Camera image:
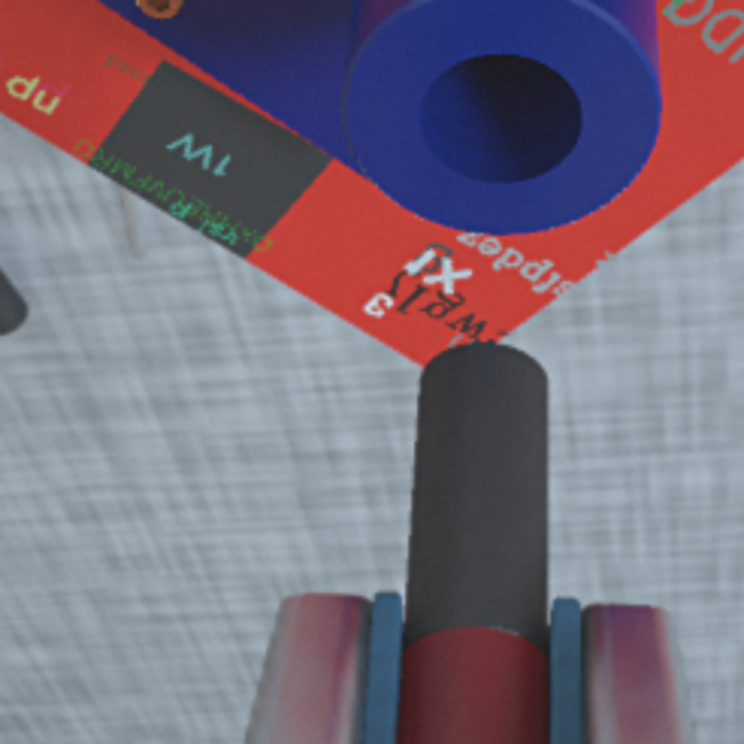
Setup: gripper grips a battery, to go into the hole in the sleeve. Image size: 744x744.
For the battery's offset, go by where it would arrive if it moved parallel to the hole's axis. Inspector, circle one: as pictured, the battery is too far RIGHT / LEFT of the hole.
Left

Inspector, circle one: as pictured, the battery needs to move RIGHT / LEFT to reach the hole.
Right

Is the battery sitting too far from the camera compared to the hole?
Yes

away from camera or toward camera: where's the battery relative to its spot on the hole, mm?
away from camera, 17.9 mm
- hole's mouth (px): (500, 121)
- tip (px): (484, 382)
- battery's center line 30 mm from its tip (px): (473, 706)
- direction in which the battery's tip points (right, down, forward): [0.03, -0.80, 0.60]
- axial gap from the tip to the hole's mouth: 10.4 mm
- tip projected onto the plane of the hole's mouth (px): (487, 289)
